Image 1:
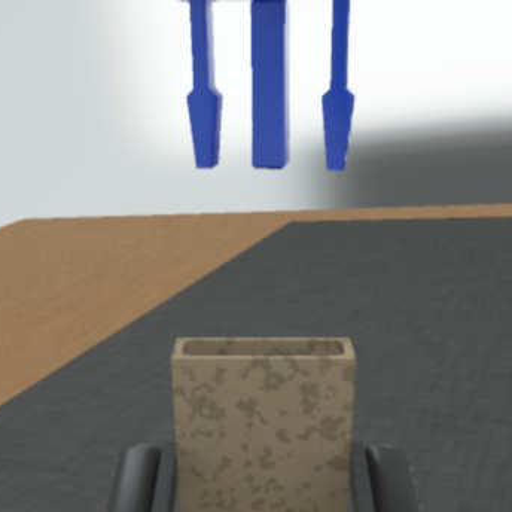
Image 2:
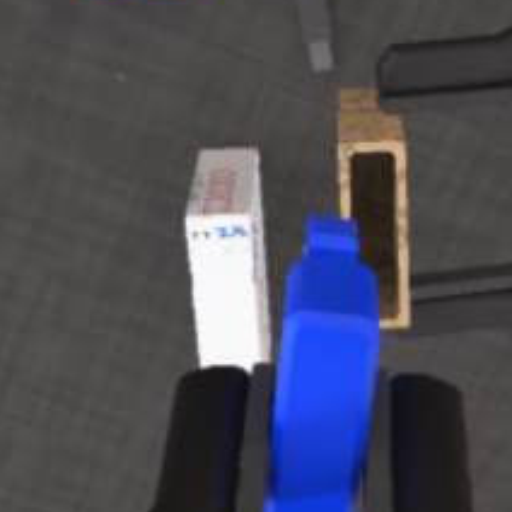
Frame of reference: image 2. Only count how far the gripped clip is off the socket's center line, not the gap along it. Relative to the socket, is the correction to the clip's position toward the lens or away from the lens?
Away from the lens
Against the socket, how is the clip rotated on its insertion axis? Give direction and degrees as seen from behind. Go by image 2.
Clockwise 9°
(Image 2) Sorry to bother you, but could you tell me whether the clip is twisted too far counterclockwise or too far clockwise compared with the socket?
Clockwise
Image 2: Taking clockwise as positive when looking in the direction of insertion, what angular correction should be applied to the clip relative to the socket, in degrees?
-9°
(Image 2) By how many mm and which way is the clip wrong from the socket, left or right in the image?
6.8 mm left
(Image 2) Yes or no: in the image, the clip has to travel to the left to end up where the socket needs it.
No
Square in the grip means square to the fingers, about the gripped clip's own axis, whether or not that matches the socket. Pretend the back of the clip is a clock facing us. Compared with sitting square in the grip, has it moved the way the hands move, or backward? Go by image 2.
It has moved the way the hands move, 4°.
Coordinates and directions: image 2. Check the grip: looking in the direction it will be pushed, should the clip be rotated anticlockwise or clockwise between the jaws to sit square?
It should be rotated anticlockwise between the jaws.
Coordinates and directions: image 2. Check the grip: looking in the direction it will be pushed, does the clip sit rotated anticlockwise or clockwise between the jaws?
It sits rotated clockwise between the jaws.
